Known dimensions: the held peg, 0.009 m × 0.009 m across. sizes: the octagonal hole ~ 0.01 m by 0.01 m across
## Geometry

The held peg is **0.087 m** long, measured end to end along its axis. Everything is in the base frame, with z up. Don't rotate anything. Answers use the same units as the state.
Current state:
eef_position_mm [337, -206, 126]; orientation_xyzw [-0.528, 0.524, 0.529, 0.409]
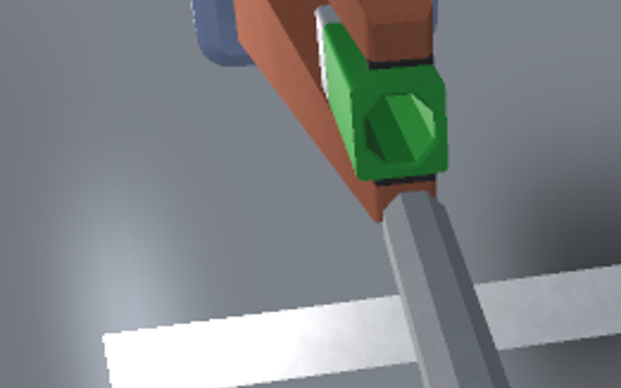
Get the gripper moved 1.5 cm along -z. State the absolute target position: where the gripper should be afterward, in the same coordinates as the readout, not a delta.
[337, -206, 111]
